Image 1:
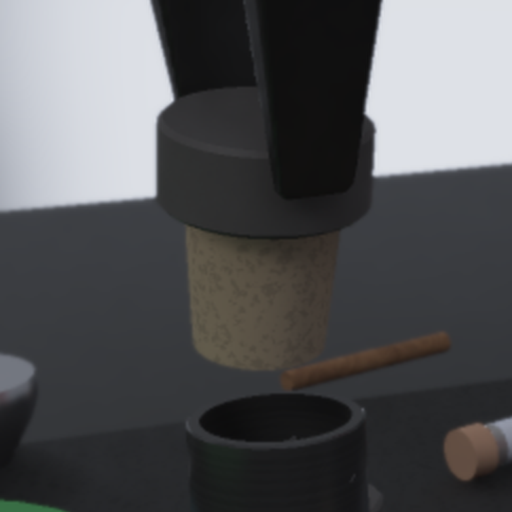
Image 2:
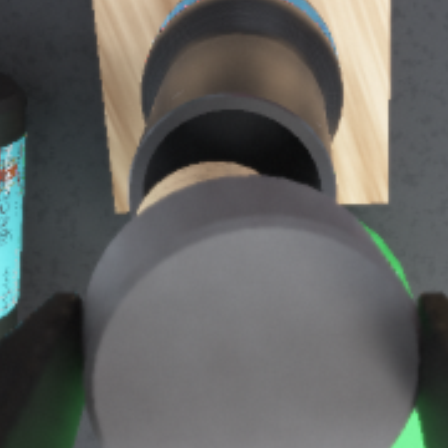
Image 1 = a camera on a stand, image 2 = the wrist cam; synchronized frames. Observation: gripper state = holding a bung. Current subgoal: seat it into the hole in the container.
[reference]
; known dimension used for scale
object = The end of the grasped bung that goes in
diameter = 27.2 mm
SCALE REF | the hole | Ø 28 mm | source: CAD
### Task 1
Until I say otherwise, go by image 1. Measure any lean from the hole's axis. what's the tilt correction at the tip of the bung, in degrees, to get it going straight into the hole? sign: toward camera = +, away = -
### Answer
+8.6°
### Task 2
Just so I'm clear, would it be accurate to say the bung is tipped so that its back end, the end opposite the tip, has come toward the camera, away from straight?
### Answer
Yes
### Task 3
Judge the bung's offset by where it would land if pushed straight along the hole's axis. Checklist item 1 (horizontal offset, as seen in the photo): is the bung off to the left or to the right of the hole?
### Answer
Left
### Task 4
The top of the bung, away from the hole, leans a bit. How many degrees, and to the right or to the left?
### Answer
4.4° to the right
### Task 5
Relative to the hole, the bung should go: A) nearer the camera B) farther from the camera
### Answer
A
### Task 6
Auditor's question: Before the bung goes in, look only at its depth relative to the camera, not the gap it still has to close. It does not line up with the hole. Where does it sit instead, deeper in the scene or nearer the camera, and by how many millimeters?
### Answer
Deeper in the scene, 1.5 mm
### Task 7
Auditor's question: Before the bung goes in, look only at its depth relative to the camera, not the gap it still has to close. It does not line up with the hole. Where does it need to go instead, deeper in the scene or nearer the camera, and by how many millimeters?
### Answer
Nearer the camera, 1.5 mm
